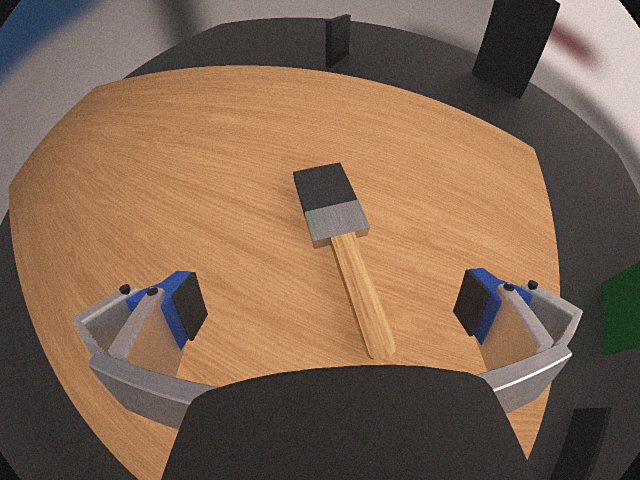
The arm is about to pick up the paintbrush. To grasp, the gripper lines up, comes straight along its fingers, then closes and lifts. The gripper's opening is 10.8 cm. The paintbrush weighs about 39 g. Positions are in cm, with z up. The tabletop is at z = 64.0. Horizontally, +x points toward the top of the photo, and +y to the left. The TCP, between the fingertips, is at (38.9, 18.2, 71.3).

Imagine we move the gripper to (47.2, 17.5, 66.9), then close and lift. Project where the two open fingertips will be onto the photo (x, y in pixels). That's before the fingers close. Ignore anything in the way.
(262, 198) and (410, 198)

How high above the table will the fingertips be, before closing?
2.9 cm

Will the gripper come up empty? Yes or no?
Yes

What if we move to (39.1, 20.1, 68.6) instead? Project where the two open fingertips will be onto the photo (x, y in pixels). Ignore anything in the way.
(195, 302) and (400, 305)

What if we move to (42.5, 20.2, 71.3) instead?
(182, 222) and (405, 219)

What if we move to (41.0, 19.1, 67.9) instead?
(220, 274) and (409, 274)

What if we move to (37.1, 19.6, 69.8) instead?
(187, 337) and (423, 341)
